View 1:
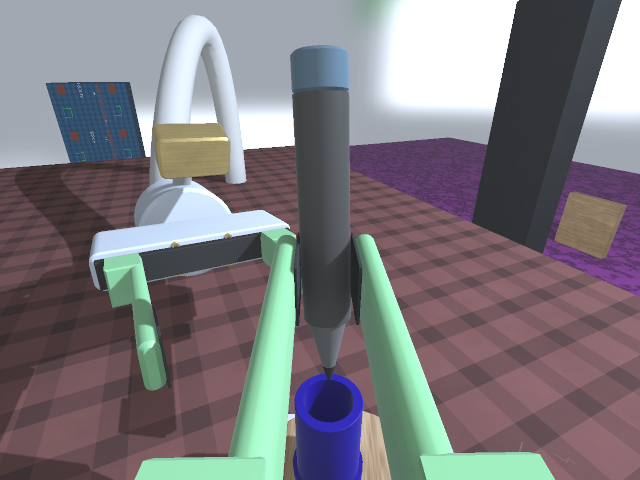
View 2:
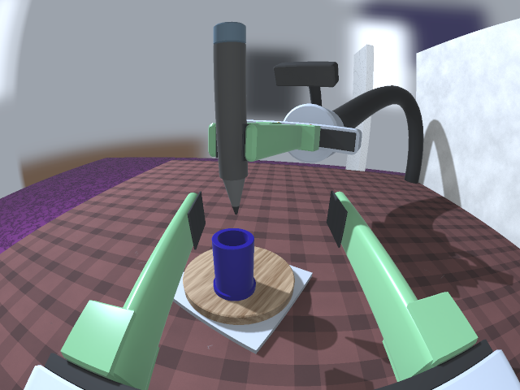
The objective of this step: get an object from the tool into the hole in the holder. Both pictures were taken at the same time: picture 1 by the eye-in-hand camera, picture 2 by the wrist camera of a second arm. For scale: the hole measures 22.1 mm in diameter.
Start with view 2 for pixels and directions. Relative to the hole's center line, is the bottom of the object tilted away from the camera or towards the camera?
Away

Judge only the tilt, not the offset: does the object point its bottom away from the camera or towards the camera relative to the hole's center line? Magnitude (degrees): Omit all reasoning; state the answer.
Away, 8°

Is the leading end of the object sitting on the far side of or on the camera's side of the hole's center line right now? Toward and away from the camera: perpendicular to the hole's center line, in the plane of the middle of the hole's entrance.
Far side

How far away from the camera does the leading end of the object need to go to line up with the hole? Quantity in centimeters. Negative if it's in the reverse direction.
-0.32

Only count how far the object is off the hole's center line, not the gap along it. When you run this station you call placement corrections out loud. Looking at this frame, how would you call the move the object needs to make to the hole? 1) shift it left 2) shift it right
1

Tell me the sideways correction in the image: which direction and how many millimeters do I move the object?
Left, 2.4 mm

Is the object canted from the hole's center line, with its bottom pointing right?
Yes
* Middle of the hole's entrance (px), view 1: [328, 399]
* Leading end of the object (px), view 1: [329, 378]
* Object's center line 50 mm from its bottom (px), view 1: [325, 263]
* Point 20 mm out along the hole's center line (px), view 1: [329, 365]
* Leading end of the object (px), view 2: [236, 214]
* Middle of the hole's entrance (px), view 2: [233, 237]
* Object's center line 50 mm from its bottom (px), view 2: [232, 142]
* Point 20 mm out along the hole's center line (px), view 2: [232, 211]
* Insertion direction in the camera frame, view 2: [-0.04, 0.94, 0.33]
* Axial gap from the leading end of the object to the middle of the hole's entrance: 1.69 cm
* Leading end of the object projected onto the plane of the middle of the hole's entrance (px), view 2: [236, 235]
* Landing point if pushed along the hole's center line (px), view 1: [328, 407]

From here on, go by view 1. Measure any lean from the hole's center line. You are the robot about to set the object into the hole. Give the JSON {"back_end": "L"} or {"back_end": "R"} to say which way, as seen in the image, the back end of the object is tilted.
{"back_end": "L"}

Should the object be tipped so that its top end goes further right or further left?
right
